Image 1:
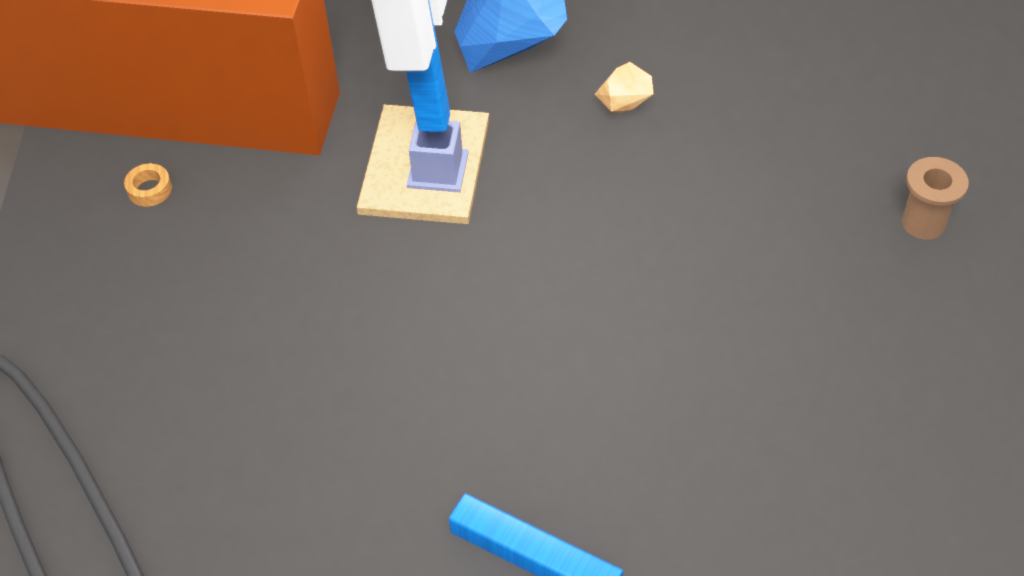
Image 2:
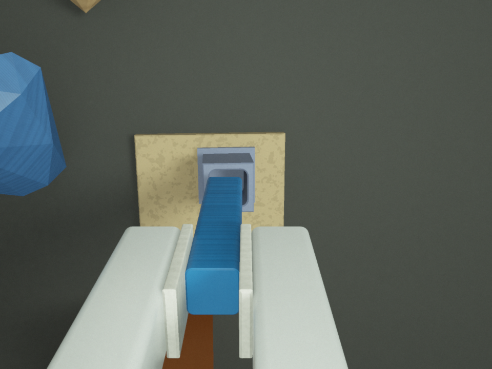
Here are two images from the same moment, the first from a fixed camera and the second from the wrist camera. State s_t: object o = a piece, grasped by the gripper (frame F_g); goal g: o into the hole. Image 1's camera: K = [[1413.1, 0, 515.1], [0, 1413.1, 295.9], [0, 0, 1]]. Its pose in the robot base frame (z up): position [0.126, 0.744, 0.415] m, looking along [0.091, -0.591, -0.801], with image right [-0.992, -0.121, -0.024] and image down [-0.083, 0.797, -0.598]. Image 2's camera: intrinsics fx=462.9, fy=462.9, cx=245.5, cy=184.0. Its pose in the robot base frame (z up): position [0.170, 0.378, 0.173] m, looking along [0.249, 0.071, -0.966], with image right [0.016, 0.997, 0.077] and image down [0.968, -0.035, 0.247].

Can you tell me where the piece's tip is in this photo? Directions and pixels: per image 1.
(434, 122)

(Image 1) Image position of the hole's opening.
(434, 135)

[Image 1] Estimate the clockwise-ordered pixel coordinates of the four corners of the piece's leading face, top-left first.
(422, 112), (451, 112), (446, 132), (417, 131)

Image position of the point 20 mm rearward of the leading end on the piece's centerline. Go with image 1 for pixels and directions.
(426, 80)

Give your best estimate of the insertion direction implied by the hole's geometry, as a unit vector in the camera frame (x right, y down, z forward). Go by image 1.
[0.02, 0.60, 0.80]

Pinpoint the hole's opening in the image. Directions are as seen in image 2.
(228, 188)

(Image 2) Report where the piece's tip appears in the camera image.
(224, 192)

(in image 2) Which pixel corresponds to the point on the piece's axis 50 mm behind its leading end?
(214, 274)

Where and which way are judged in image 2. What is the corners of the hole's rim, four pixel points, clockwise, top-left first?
(209, 170), (247, 169), (247, 205), (210, 206)

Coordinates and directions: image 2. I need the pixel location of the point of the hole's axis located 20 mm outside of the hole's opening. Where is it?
(231, 206)

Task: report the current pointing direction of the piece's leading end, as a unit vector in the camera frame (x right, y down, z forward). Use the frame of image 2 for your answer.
[0.00, -0.34, 0.94]

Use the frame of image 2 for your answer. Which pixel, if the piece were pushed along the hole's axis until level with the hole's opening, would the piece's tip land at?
(224, 188)

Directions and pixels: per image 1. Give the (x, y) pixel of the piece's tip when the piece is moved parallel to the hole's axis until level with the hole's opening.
(435, 132)

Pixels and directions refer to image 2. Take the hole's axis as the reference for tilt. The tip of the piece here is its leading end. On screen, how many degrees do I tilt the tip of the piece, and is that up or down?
5°, down

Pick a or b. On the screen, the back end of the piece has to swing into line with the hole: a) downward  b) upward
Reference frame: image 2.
b

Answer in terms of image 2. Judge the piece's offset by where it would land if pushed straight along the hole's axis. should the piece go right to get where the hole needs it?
yes

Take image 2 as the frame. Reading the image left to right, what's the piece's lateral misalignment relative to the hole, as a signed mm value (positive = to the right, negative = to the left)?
-1 mm
